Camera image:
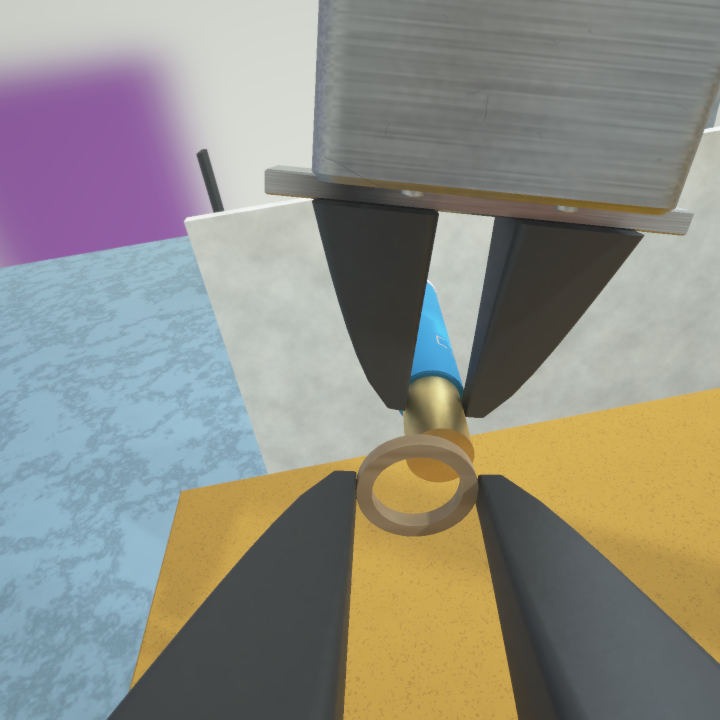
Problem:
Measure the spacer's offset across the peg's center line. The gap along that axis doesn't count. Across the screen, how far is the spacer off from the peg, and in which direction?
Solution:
7.3 mm to the left
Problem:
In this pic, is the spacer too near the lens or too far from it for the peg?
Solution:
Too near
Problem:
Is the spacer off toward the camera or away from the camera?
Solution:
toward the camera
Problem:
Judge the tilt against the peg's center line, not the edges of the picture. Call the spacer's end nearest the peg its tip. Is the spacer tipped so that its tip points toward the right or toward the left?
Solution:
Its tip points toward the left.
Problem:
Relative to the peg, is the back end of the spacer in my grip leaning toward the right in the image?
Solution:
Yes
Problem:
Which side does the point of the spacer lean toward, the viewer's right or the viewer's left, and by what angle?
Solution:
The viewer's left, 2°
